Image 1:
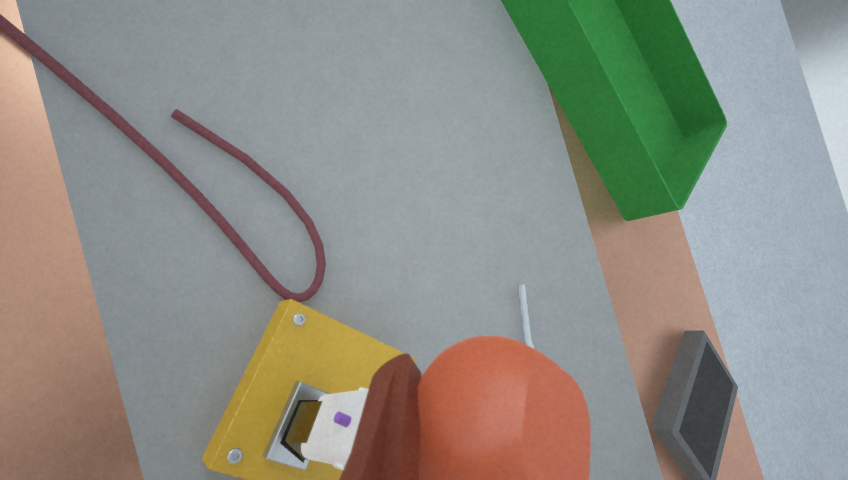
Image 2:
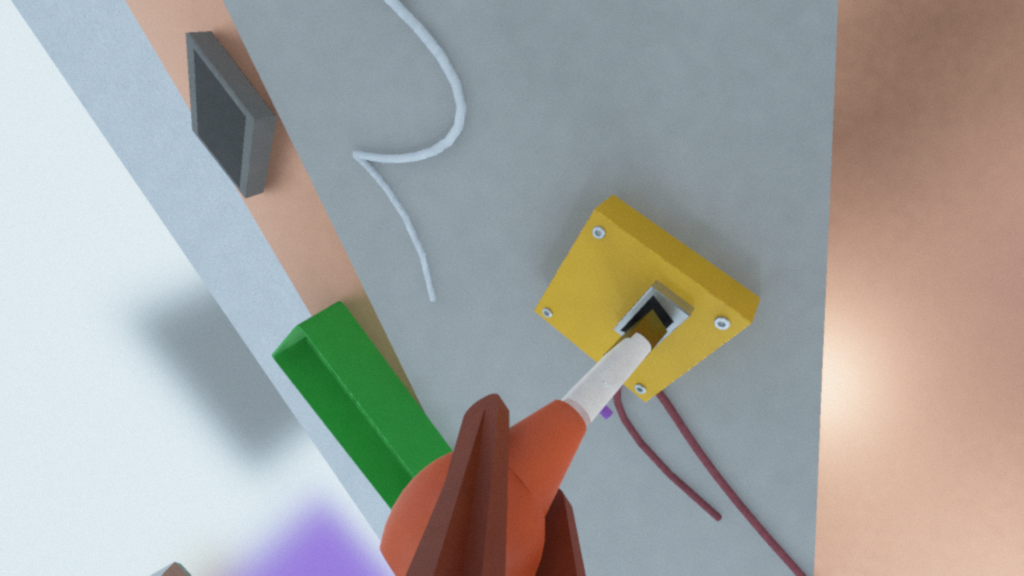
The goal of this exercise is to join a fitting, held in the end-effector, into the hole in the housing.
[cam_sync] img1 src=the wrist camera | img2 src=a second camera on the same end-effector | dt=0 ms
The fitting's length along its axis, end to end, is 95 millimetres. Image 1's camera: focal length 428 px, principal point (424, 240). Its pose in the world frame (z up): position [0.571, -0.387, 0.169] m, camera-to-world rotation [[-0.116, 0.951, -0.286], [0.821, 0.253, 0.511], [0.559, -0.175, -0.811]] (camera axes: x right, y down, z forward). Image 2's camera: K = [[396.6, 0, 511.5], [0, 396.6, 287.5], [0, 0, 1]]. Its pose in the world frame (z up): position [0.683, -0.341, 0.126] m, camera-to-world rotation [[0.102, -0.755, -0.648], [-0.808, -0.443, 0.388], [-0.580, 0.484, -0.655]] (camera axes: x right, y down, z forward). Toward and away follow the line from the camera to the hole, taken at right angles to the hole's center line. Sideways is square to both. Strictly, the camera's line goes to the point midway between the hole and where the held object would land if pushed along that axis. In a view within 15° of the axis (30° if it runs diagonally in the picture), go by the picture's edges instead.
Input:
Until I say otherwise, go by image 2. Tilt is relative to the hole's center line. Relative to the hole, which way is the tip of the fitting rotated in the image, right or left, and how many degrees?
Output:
Right, 7 degrees

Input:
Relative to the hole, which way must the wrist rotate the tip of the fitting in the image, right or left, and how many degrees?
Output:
Left, 7 degrees

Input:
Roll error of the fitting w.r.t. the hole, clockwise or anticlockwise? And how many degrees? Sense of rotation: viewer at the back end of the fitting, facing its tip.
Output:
Clockwise, 3°

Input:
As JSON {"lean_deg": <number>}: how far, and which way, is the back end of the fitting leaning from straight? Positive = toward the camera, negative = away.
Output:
{"lean_deg": -10}

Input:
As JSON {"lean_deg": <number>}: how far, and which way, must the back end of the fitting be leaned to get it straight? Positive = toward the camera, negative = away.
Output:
{"lean_deg": 10}
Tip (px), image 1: (302, 425)
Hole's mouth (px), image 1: (303, 425)
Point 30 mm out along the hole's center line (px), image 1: (338, 445)
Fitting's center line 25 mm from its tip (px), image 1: (344, 426)
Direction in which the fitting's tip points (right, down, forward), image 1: [-0.68, 0.28, 0.68]
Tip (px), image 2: (648, 329)
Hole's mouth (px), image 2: (648, 323)
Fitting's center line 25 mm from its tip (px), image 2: (603, 378)
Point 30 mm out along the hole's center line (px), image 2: (610, 381)
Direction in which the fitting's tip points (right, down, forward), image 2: [0.70, -0.53, 0.49]
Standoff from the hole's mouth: 2 mm
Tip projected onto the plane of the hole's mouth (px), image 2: (650, 325)
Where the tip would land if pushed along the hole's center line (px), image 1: (300, 424)

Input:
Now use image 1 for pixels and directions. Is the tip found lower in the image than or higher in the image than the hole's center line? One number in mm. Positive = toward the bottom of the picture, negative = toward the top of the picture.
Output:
0

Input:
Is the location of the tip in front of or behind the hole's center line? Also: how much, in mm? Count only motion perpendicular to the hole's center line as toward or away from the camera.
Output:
In front, 1 mm

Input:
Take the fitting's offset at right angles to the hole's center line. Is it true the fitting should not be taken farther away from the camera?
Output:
No
